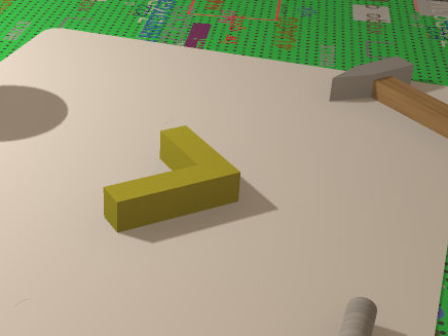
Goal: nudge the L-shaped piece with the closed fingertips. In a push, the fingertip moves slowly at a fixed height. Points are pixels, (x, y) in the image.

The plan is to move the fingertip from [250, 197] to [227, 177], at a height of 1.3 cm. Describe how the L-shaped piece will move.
It slides, and turns counterclockwise by about 15° (seen from above).
